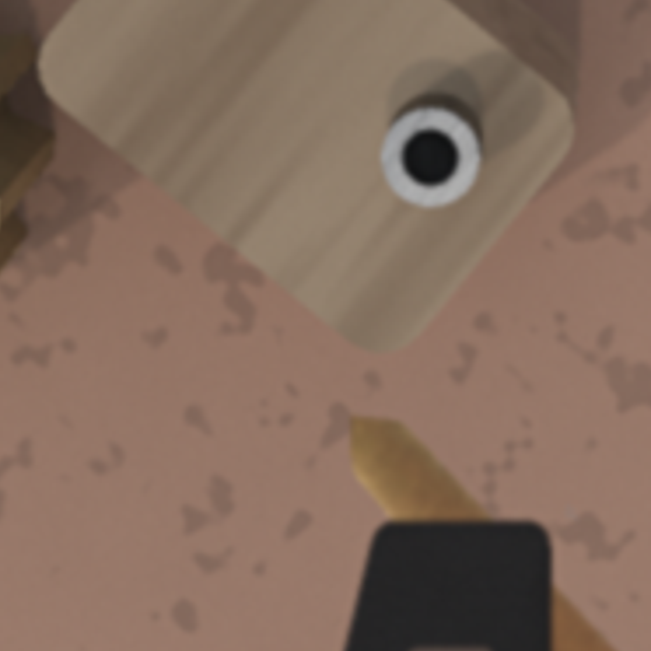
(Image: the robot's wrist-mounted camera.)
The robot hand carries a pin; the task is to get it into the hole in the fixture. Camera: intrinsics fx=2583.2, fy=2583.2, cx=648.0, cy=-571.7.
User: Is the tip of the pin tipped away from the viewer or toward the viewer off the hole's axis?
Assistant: away
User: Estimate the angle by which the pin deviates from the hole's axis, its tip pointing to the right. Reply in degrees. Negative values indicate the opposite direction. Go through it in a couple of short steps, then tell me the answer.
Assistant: Tip at (353, 419)
30 mm back along its center line: (505, 591)
If it were straight, that would be at (293, 622)
The difference has a component of 195.7 px to the right
At about 17.42 px/mm, that's 195.7 / 17.42 = 11.2 mm
Its tail end leans asin(11.2 / 30) = 22° that way, so its tip points to the left
Answer: -22
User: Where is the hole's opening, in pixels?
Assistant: (430, 157)
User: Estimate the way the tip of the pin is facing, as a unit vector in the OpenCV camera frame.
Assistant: [-0.40, 0.02, 0.92]
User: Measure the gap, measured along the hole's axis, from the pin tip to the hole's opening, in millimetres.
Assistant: 62.1 mm
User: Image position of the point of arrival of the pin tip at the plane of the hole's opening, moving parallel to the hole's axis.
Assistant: (430, 162)
